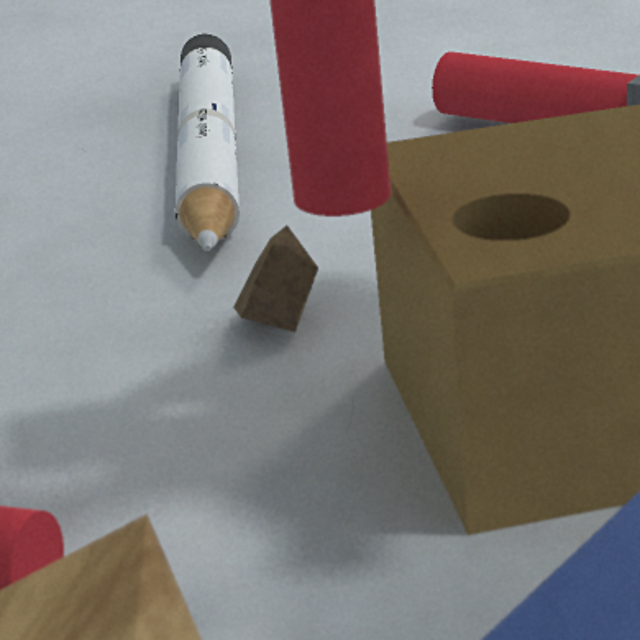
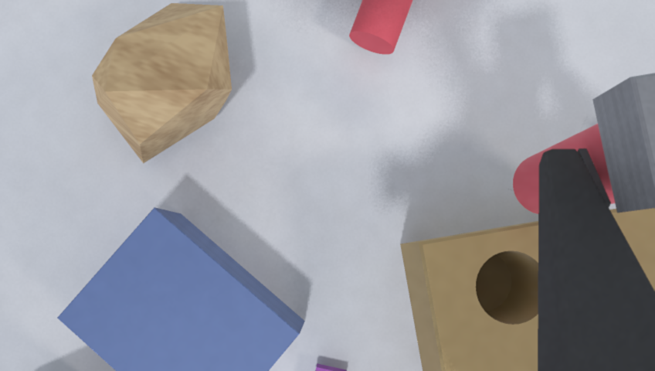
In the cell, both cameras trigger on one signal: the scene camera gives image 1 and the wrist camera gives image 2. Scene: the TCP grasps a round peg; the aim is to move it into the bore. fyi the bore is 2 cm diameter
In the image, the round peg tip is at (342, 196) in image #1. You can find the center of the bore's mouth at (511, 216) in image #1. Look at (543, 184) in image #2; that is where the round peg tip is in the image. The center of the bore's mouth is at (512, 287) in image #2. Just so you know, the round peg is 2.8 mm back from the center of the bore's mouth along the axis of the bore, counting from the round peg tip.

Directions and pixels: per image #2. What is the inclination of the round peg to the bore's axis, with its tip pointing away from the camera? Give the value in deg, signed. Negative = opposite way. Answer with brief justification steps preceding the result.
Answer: If it were straight, the round peg would be seen about 21° from end-on
It's seen about 20° from end-on
Its back end leans 21 - 20 = 1° nearer to the camera, so its tip points further from the camera
Final answer: 1

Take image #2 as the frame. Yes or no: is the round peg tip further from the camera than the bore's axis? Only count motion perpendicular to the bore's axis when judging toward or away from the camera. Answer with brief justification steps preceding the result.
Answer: Image #2: tip at (543, 184), bore at (512, 287)
Image #1: tip at (342, 196), bore at (511, 216)
Let g be the gap along the axis, d the offset away from image #2's camera, and s the offset downward in image #2
s ≈ -27.4 mm
In image #2 it looks 3.3 mm out along the axis: 0.29 g + 0.92 d + 0.26 s = 3.3
In image #1 it looks 4.8 mm out along the axis: 0.92 g + 0.39 d + 0.07 s = 4.8
Solving: g = 2.9 mm, d = 10.4 mm
Final answer: Yes

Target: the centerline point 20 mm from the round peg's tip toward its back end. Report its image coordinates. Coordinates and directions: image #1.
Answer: (330, 83)

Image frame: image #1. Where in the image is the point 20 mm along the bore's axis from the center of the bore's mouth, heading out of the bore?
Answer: (506, 101)

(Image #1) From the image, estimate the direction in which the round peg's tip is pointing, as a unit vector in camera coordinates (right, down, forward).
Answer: [0.06, 0.83, 0.55]

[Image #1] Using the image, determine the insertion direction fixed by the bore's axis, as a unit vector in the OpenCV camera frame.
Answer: [0.06, 0.84, 0.54]

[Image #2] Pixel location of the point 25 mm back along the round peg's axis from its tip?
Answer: (580, 172)

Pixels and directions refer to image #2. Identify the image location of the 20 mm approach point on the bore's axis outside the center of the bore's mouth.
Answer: (537, 292)

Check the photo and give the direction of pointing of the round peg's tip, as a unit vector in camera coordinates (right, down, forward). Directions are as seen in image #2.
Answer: [0.01, 0.10, 0.99]

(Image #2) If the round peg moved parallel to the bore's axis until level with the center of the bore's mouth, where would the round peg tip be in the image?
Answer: (539, 185)

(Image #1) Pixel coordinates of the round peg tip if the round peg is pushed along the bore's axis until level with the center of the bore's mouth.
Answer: (344, 211)
